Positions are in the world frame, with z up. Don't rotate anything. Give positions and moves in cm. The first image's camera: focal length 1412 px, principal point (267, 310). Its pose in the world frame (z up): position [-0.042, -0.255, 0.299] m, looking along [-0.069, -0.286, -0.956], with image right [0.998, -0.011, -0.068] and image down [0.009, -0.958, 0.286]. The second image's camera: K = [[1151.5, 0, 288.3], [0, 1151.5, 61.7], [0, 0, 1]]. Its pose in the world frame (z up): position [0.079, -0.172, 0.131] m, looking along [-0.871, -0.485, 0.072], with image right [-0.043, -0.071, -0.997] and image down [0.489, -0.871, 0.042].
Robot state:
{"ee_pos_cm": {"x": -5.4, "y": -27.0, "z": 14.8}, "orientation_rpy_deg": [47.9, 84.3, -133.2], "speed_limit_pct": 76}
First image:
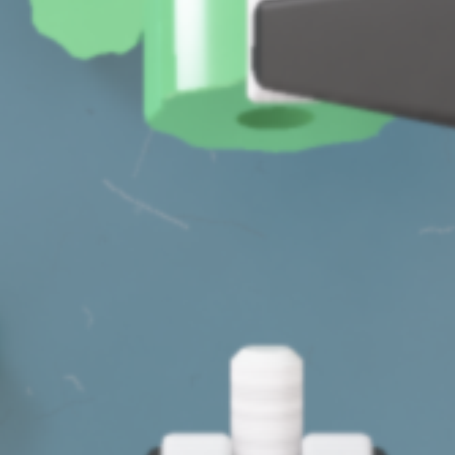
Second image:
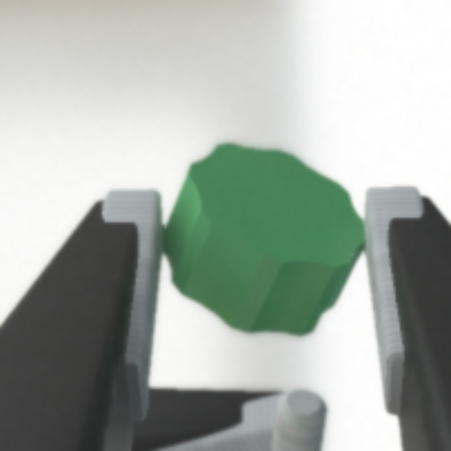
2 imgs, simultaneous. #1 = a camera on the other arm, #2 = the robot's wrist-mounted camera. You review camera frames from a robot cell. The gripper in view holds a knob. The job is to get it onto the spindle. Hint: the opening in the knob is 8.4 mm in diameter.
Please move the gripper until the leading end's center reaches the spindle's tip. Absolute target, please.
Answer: {"x": -5.6, "y": -29.8, "z": 14.2}
